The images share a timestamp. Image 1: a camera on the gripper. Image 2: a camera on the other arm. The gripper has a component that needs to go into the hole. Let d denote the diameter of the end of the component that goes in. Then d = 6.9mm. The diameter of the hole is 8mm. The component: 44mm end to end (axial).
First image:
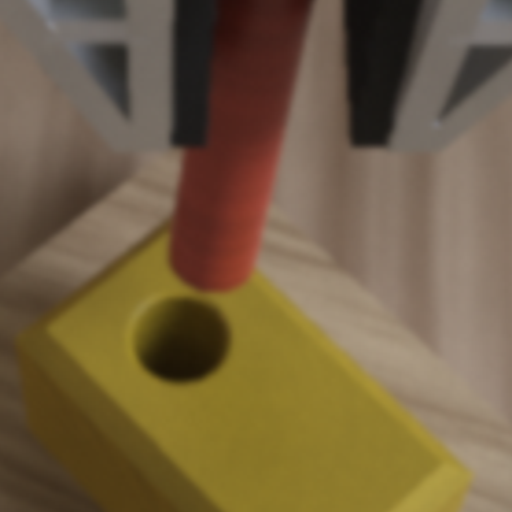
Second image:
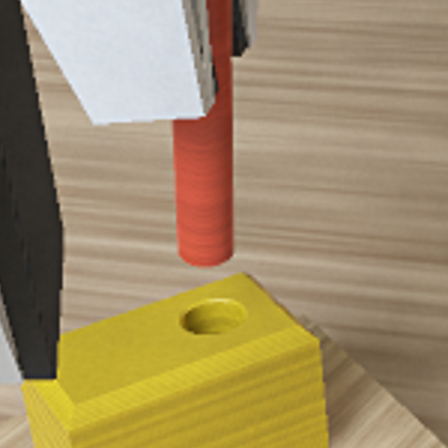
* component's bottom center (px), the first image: (211, 256)
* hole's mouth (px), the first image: (179, 337)
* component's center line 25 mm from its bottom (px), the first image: (255, 28)
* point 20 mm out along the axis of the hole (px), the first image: (182, 210)
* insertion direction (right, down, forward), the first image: [-0.02, 0.51, 0.86]
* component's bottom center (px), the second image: (205, 249)
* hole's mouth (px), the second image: (212, 316)
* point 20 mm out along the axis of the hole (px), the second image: (193, 174)
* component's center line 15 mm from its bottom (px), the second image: (203, 144)
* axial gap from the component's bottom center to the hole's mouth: 11.2 mm
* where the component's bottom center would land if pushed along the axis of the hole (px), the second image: (216, 327)
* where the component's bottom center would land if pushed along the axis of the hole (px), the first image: (207, 324)
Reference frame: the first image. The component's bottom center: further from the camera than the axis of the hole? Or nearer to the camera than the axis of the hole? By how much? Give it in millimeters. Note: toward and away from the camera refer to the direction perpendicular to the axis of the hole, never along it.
further, 1.3 mm
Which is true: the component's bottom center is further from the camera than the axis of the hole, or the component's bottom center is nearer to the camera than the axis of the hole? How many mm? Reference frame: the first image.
further, 1.3 mm
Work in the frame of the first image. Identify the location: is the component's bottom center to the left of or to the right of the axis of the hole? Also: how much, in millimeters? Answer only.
right, 2.3 mm
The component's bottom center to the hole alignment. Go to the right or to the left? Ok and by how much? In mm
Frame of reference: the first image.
left, 2.3 mm
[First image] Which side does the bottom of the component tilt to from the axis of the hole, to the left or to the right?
left
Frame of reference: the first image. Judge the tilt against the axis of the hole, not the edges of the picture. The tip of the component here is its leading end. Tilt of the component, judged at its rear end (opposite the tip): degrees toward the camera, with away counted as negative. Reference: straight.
-8°
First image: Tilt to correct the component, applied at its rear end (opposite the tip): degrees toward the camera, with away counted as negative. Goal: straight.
8°
